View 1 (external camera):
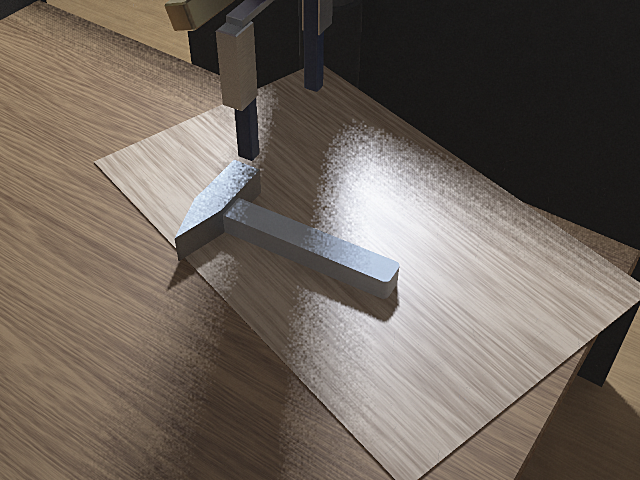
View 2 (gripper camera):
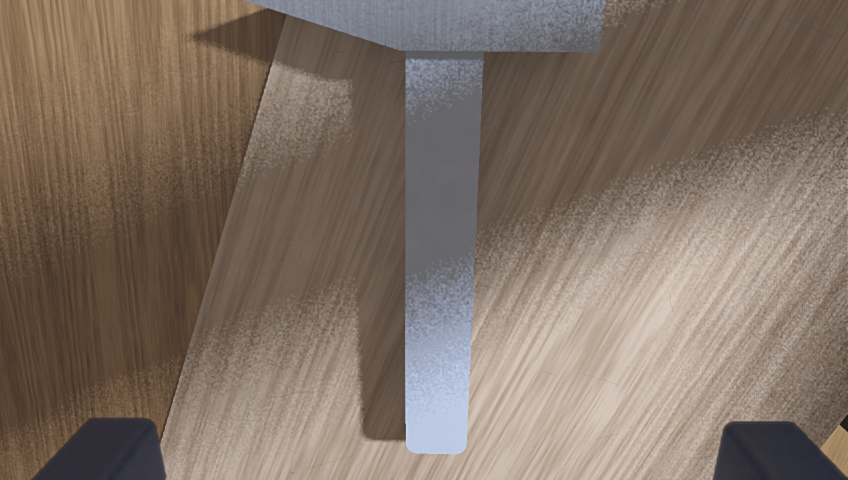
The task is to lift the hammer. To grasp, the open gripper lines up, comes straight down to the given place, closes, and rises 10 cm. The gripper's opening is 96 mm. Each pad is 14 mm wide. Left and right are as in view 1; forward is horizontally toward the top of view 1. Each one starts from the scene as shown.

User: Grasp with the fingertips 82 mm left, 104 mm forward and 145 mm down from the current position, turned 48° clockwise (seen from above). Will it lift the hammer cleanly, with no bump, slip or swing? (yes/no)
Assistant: no

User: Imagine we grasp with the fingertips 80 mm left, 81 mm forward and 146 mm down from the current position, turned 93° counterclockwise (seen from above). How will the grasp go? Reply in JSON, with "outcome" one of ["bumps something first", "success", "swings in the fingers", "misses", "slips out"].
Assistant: {"outcome": "swings in the fingers"}

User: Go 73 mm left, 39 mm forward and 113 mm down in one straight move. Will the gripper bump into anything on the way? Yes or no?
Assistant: No
